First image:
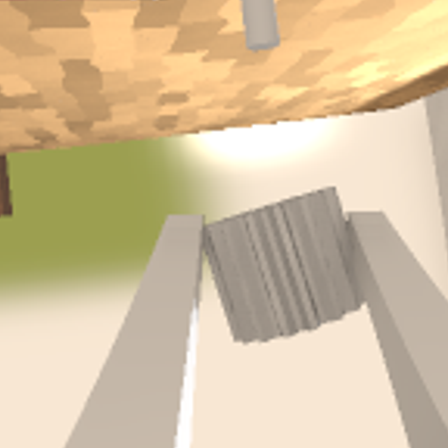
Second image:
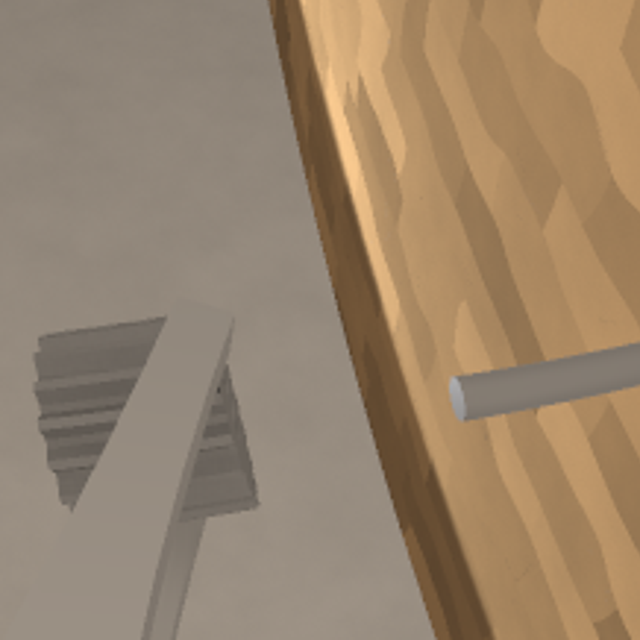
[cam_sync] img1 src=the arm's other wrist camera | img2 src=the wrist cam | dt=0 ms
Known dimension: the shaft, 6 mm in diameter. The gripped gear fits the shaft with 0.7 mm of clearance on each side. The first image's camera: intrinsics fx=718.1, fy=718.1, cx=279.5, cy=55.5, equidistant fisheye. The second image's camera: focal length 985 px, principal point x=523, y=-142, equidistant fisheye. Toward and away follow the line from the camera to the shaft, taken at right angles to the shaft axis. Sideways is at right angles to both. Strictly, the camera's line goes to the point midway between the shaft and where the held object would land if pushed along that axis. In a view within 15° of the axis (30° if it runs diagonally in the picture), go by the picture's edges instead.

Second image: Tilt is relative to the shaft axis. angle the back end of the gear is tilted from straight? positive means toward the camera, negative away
-7°
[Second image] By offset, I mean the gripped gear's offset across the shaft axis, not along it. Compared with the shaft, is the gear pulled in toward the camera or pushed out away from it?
Pulled in
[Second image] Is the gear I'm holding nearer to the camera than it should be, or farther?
It's nearer than it should be.
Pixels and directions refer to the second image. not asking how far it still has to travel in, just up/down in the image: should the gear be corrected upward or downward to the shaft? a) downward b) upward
a
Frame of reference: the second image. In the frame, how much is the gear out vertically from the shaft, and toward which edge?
2.2 mm, toward the top edge
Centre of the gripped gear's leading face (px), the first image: x=266, y=207
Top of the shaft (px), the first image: x=263, y=46
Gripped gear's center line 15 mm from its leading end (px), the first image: x=292, y=290
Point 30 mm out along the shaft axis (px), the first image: x=287, y=218
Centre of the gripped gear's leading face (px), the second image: x=232, y=408
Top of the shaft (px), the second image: x=457, y=399
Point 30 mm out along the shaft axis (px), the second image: x=214, y=428
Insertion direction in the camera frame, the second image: [0.93, 0.02, 0.38]
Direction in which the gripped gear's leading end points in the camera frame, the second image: [0.94, -0.14, 0.32]
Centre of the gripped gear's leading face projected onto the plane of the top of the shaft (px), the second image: x=459, y=381
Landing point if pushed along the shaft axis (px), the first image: x=244, y=49
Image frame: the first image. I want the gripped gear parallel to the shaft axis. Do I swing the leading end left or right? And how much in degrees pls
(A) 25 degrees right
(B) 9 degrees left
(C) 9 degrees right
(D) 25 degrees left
C
